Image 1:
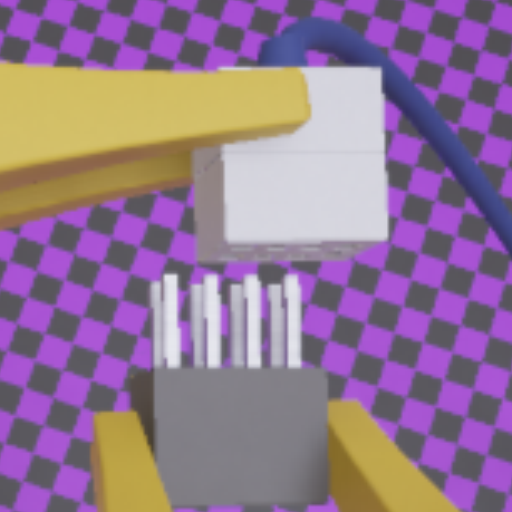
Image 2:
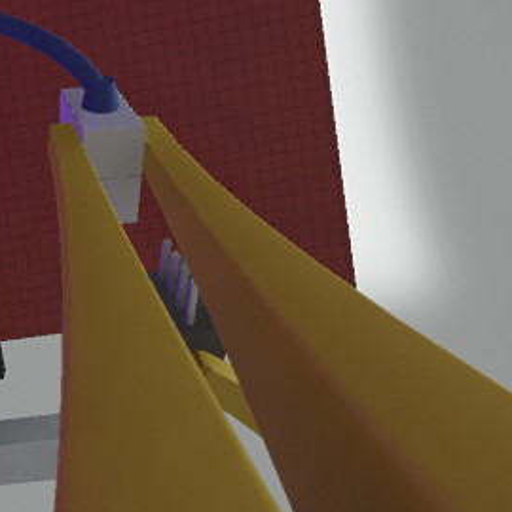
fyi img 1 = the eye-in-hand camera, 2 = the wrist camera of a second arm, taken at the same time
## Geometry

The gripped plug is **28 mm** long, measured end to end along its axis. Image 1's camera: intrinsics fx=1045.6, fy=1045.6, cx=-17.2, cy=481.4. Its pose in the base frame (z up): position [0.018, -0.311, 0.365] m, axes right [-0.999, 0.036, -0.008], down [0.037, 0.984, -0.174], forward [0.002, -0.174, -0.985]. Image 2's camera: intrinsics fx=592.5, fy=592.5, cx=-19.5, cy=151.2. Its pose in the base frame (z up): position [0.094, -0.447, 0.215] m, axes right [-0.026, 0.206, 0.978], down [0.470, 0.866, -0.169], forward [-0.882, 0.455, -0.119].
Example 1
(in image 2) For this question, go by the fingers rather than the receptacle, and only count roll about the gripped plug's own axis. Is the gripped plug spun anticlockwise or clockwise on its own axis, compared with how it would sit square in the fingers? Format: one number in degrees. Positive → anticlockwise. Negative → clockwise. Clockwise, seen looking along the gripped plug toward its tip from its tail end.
-5
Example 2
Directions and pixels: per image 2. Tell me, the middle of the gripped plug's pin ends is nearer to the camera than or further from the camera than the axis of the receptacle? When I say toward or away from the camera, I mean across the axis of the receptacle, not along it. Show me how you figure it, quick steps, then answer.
Image 2: tip at (191, 259), receptacle at (95, 198)
Image 1: tip at (222, 281), receptacle at (289, 252)
Let g be the gap along the axis, d the offset away from image 2's camera, and s the offset to the right in image 2
s ≈ 22.6 mm
In image 2 it looks 12.2 mm out along the axis: 0.84 g - 0.53 d + 0.05 s = 12.2
In image 1 it looks -8.0 mm across the axis (right is positive): 1.0 d + 0.03 s = -8.0
Solving: g = 7.7 mm, d = -8.7 mm
=> Nearer
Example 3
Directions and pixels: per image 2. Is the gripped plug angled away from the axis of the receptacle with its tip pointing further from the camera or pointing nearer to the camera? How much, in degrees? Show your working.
Tip at (191, 259)
20 mm back along its center line: (181, 327)
If it were straight, that would be at (181, 326)
The difference has a component of 1.1 px nearer to the camera
At about 2.98 px/mm, that's 1.1 / 2.98 = 0.4 mm
Its tail end leans asin(0.4 / 20) = 1° that way, so its tip points further from the camera
=> Further, 1 degree
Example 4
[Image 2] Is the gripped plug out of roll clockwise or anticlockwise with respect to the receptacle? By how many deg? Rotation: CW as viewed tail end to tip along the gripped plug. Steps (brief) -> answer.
Across its tip, its midline runs from (177, 260) to (205, 257)
Matched to the receptacle, that would run from (176, 260) to (205, 258)
So it's rolled about 1° clockwise
=> Clockwise, 1 degree
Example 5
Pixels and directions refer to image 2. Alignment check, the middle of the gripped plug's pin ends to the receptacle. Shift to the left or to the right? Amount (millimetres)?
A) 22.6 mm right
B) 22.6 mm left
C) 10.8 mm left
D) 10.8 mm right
B
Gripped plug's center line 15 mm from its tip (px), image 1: (225, 402)
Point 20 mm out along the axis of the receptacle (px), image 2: (91, 264)
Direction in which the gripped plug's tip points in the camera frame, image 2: [-0.04, -0.89, -0.45]
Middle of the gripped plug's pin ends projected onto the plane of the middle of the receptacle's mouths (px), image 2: (195, 231)
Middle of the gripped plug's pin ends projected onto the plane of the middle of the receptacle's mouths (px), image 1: (220, 219)
